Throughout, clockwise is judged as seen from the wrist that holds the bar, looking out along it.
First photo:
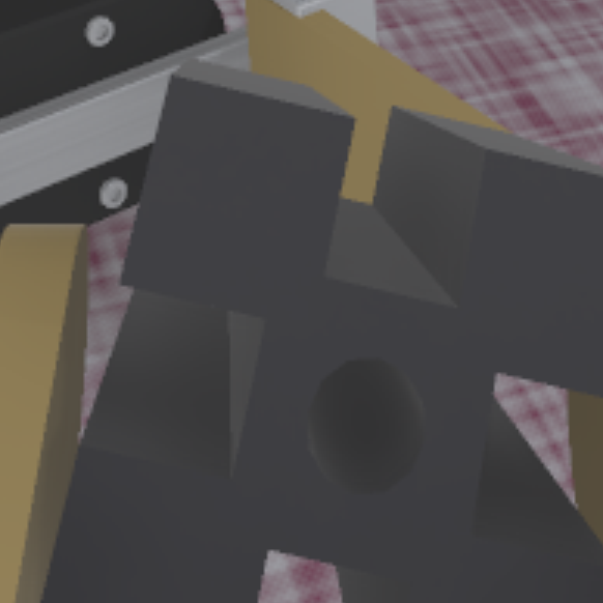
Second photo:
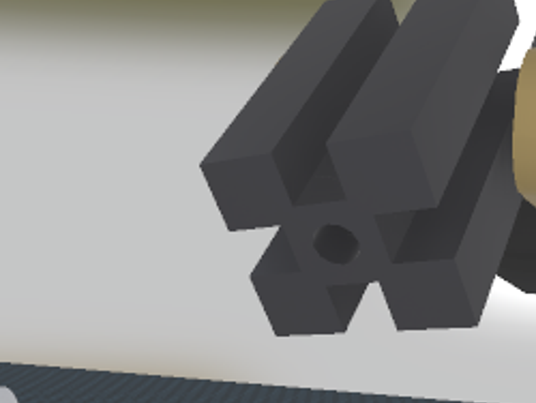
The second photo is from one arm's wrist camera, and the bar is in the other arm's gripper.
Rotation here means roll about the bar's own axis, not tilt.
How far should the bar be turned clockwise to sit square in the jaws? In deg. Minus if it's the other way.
-11.3
